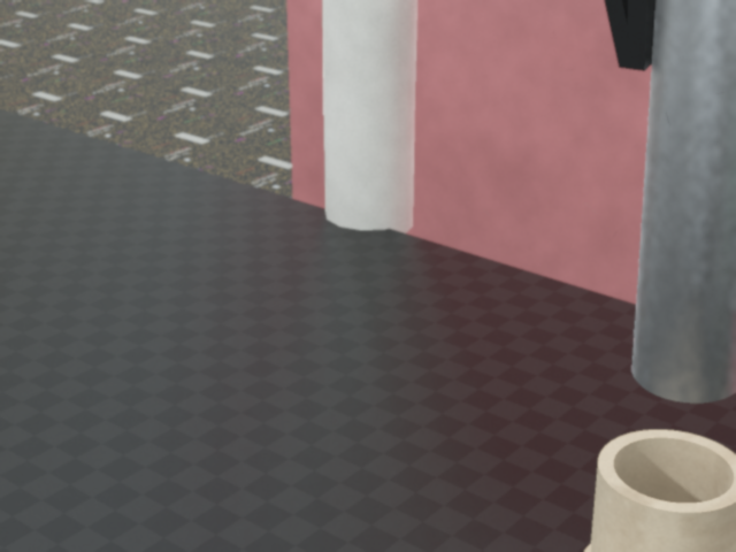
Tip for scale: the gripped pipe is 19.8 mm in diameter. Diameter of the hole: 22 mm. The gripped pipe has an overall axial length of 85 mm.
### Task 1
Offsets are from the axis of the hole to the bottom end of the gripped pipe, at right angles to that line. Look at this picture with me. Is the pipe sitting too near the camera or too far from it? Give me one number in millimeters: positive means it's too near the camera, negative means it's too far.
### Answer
-2.6 mm

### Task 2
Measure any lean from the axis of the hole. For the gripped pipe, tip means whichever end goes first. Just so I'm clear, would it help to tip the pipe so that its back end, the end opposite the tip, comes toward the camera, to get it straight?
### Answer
No
